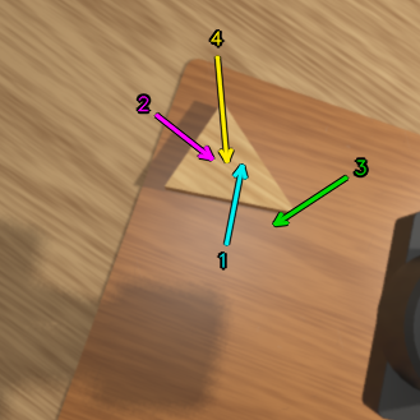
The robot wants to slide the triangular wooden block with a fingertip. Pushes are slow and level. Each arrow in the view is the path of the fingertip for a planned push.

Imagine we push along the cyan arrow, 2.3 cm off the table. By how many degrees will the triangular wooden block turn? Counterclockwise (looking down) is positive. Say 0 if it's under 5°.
21
